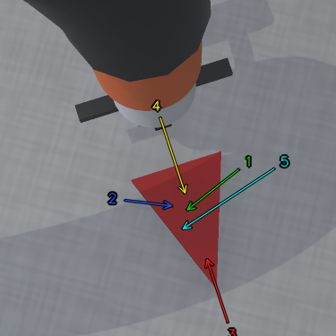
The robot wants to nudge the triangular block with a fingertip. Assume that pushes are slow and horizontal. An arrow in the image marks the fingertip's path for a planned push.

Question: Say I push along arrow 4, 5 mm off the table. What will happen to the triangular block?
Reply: It slides along with almost no turn.
